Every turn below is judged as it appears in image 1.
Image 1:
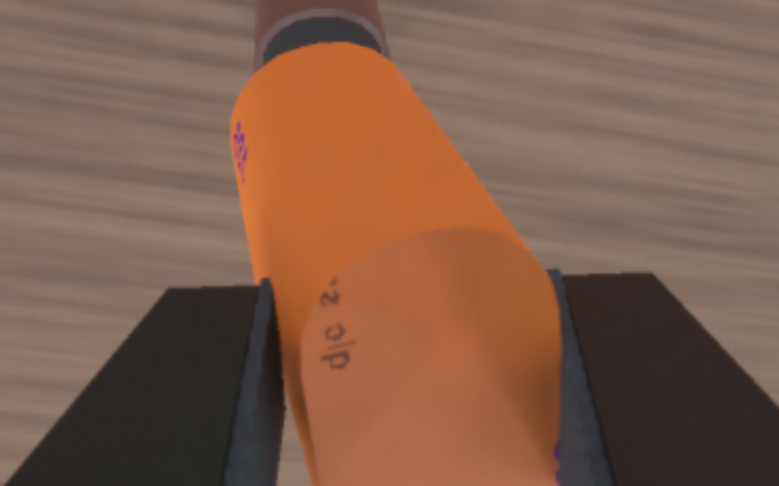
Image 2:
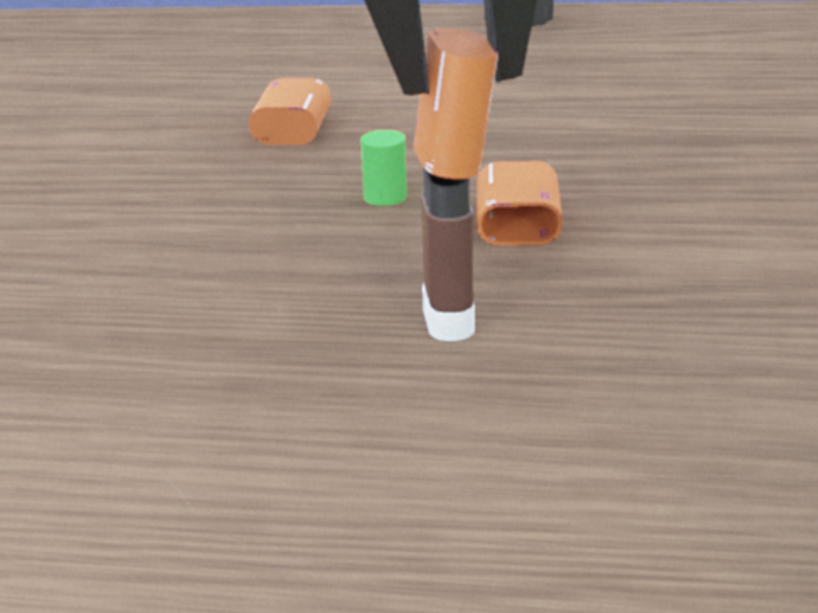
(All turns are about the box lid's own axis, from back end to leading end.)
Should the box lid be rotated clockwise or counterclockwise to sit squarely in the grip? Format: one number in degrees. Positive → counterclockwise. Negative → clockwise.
-5
